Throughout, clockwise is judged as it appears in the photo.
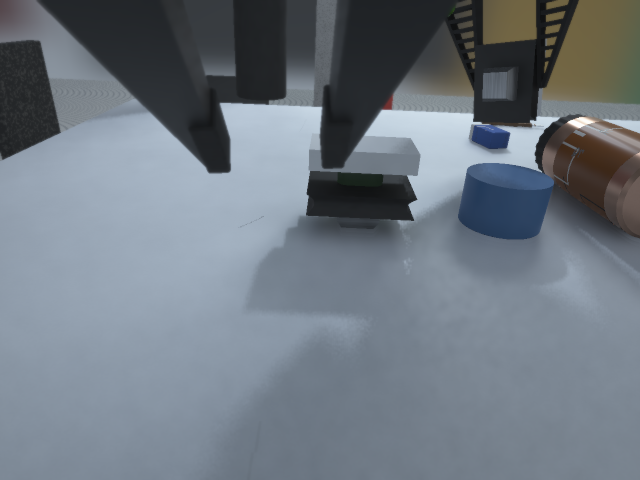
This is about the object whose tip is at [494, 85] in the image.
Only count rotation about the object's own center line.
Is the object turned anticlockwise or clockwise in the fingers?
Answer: Clockwise
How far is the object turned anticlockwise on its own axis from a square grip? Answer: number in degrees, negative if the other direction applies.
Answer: -4
